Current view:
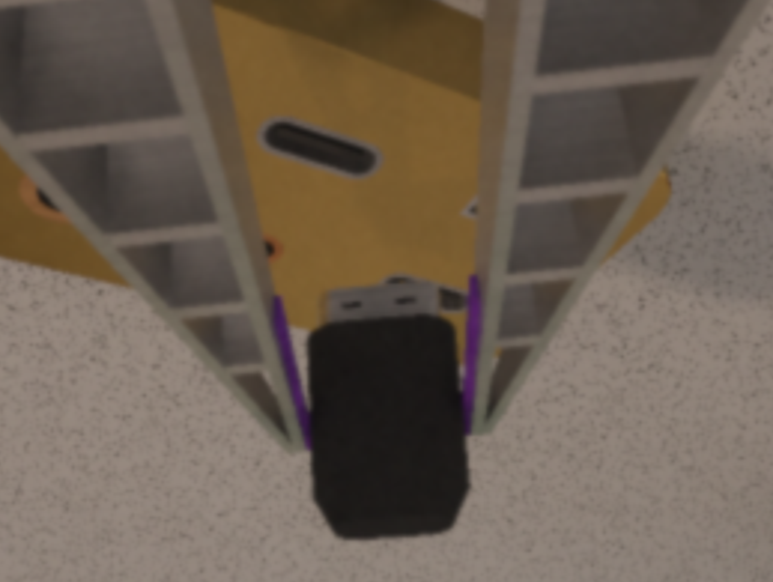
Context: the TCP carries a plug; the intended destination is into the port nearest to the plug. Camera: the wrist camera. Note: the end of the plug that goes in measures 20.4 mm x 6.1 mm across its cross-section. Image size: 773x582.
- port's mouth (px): x=321, y=148
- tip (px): x=378, y=295
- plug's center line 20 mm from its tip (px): x=385, y=400
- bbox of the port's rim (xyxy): [263, 121, 376, 173]
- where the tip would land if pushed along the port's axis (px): x=368, y=155
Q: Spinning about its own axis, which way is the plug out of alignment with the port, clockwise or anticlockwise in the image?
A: It's out anticlockwise.
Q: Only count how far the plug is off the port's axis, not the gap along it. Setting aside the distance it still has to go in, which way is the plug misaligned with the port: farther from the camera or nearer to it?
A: Farther
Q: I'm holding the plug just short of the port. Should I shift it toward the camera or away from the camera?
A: I should shift it toward the camera.
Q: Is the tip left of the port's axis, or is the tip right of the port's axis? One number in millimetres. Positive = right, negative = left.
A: +8.3
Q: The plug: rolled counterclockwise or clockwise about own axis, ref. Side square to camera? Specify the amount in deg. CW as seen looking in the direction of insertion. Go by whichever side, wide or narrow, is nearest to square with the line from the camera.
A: 1° counterclockwise
